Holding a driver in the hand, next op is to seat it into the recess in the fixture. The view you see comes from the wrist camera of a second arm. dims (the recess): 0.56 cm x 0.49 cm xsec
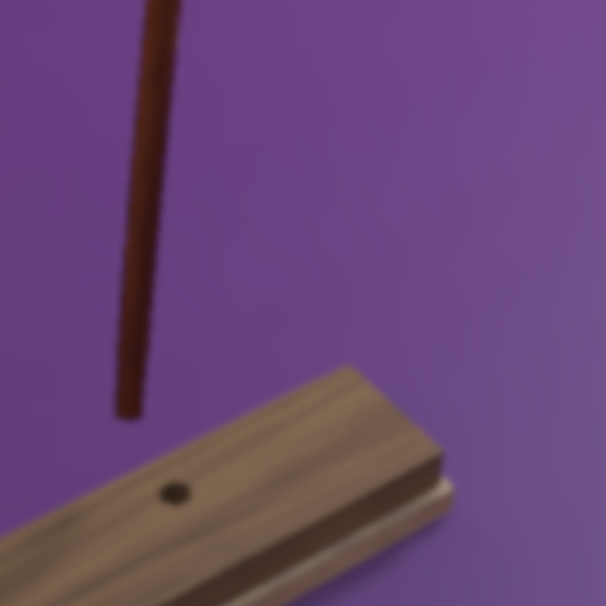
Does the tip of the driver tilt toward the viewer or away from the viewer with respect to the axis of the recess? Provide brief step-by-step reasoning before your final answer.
Tip at x=128, y=414
50 mm back along its center line: x=153, y=108
If it were straight, that would be at x=106, y=139
The difference has a component of 34.9 px away from the viewer
At about 4.2 px/mm, that's 34.9 / 4.2 = 8.3 mm
Its rear end leans asin(8.3 / 50) = 10° that way, so its tip points toward the viewer
So: toward
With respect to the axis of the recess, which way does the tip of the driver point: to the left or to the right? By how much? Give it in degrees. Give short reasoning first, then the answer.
Tip at x=128, y=414
50 mm back along its center line: x=153, y=108
If it were straight, that would be at x=106, y=139
The difference has a component of 49.1 px to the right
At about 7.57 px/mm, that's 49.1 / 7.57 = 6.5 mm
Its rear end leans asin(6.5 / 50) = 7° that way, so its tip points to the left
So: 7 degrees left
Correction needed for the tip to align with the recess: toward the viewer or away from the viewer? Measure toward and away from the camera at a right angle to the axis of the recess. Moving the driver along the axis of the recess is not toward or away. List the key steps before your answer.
Tip at x=128, y=414, recess at x=175, y=493
Gap along the axis ≈ 11.8 mm
Pushed straight in, it lands at x=132, y=468
Its miss has a component of 28.1 px away from the viewer
Scale that way ≈ 4.73 px/mm
Offset = 28.1 / 4.73 = 5.9 mm
So: toward
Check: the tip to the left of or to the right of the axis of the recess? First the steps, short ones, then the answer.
Tip at x=128, y=414, recess at x=175, y=493
Gap along the axis ≈ 11.8 mm
Pushed straight in, it lands at x=132, y=468
Its miss has a component of 40.2 px to the left
Scale that way ≈ 6.46 px/mm
Offset = 40.2 / 6.46 = 6.2 mm
So: left
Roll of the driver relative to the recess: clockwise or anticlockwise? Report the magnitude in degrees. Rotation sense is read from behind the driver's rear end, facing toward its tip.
Hard to tell from this view: somewhere between 10 degrees clockwise and 25 degrees anticlockwise. A closer look or another angle would help.
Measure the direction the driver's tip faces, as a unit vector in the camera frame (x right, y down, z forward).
[-0.15, 0.82, 0.56]
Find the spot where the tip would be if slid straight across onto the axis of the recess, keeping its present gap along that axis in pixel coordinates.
x=171, y=439
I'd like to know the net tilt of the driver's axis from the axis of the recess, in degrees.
12
